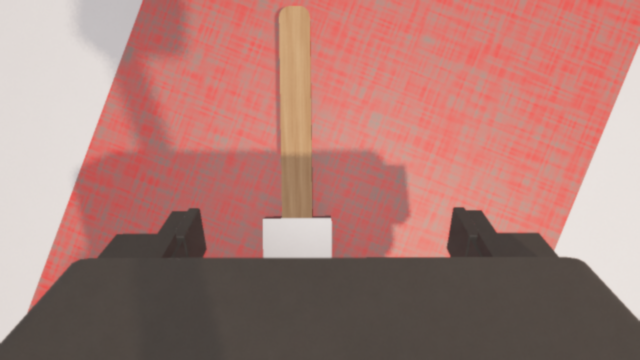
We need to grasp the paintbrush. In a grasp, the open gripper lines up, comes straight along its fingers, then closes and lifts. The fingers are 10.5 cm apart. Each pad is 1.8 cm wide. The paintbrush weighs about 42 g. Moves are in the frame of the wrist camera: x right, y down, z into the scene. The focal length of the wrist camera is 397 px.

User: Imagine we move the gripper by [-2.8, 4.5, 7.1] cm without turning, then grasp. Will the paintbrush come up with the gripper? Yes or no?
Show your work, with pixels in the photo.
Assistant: Open fingertips: [192, 288] and [364, 287]
Their height above the table: 0.9 cm
Way in: clear.
The fingers overlap it by 0.8 cm from their tips.
Width at the pads: 4.1 cm
Once gripped, the pads press on it about 5° from head-on.
Weight: about 42 g
Center of mass: [297, 203]
The pads can hold that.
Answer: Yes

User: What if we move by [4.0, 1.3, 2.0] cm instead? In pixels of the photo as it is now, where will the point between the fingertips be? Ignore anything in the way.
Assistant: [409, 251]

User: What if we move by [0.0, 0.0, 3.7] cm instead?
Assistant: [324, 219]

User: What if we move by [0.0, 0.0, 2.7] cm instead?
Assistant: [326, 222]

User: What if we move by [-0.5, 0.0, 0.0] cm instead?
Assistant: [315, 228]
